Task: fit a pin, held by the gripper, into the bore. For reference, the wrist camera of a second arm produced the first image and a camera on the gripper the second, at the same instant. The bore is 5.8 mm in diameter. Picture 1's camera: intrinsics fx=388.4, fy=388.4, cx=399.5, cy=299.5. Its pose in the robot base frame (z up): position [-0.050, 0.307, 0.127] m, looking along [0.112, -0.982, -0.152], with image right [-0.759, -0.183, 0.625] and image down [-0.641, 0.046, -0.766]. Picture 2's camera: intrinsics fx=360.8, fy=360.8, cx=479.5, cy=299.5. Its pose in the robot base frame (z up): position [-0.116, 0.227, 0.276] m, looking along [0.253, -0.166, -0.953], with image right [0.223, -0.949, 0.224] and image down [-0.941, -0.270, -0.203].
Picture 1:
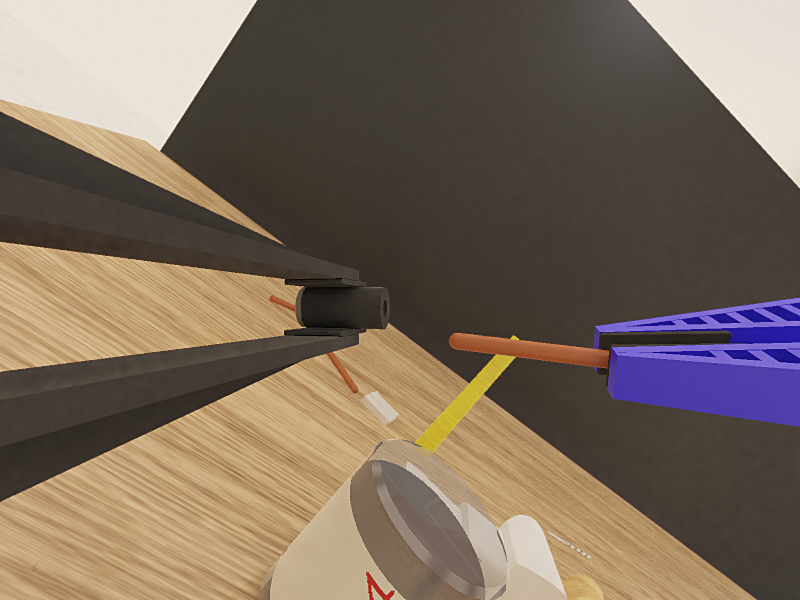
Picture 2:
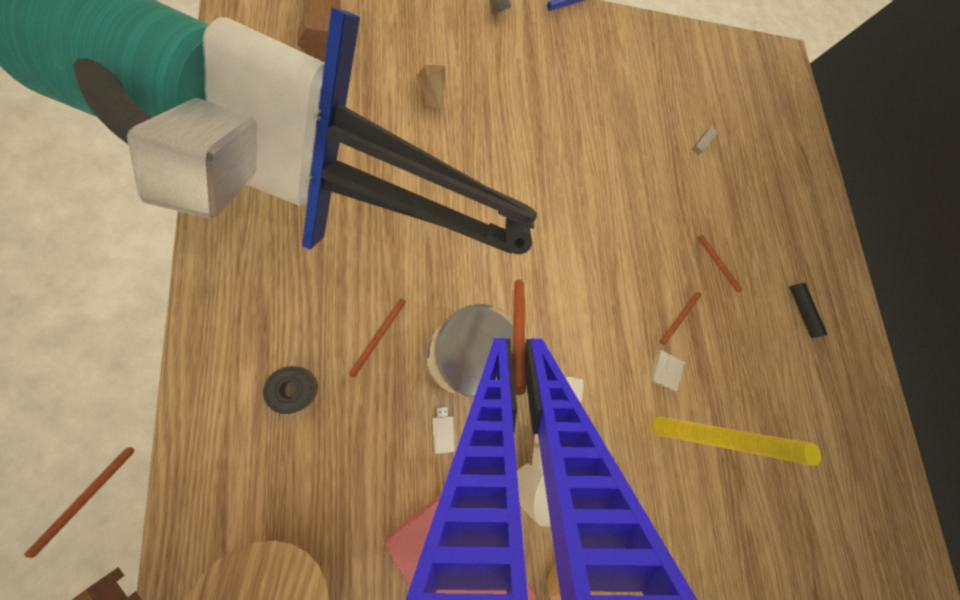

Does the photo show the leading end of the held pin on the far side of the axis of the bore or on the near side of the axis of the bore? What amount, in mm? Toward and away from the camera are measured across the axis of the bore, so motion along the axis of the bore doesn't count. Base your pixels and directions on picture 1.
3.9 mm to the far side

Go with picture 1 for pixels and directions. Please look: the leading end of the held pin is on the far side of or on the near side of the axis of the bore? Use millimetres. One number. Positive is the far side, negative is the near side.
3.9

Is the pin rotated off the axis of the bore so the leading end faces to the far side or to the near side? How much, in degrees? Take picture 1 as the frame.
1° to the far side

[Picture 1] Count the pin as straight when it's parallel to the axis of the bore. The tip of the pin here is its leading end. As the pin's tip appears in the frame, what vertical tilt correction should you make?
Tip tilted down

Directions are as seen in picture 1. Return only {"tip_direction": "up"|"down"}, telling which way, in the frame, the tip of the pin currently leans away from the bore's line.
{"tip_direction": "up"}
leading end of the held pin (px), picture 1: (449, 340)
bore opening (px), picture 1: (385, 308)
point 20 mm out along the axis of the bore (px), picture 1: (446, 309)
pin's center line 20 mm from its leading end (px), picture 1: (513, 347)
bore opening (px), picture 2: (519, 243)
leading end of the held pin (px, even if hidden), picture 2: (519, 281)
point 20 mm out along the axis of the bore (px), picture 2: (521, 262)
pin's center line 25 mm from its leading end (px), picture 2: (519, 315)
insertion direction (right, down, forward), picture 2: [0.03, -0.60, 0.80]
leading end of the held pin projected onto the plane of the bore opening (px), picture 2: (517, 260)
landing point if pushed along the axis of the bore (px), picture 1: (387, 338)
